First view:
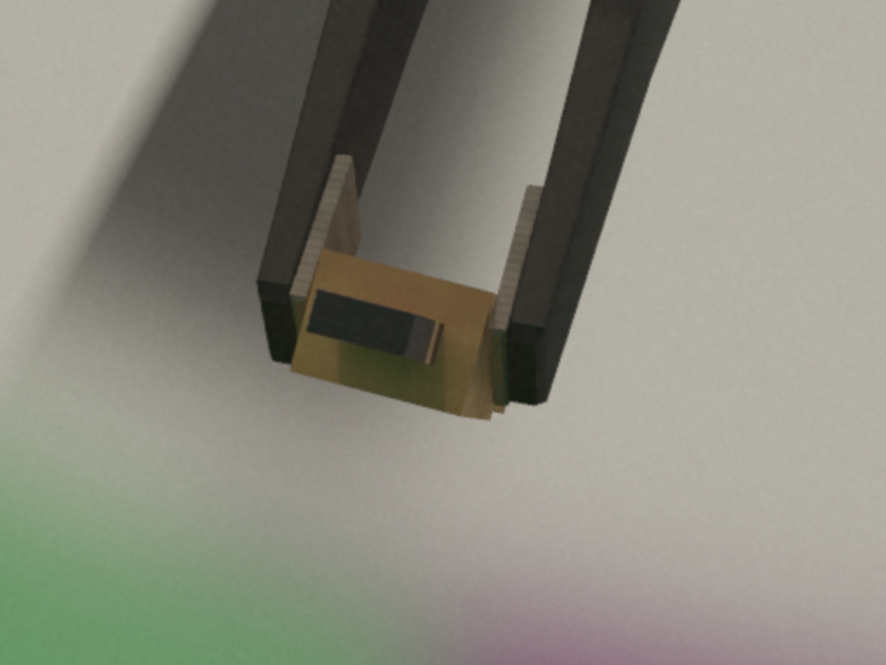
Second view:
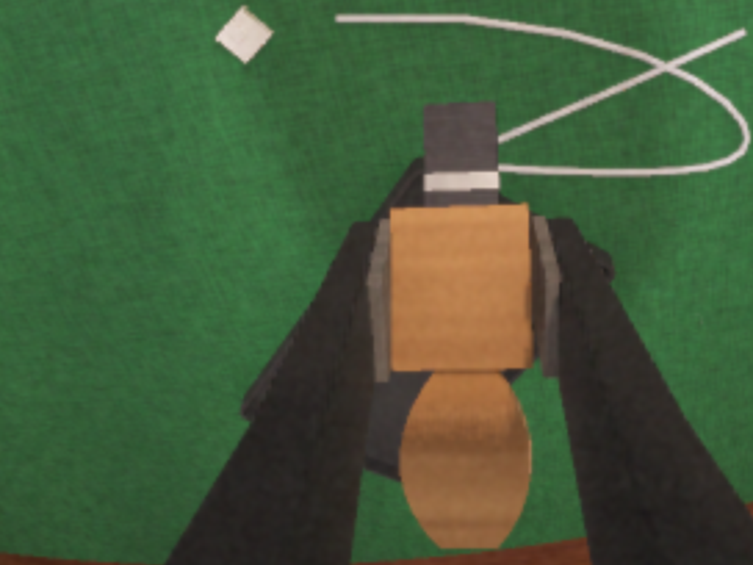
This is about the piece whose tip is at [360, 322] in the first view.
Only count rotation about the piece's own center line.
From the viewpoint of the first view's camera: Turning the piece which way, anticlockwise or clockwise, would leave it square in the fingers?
Anticlockwise

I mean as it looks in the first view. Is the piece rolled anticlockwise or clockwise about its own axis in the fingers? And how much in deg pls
Clockwise, 5°
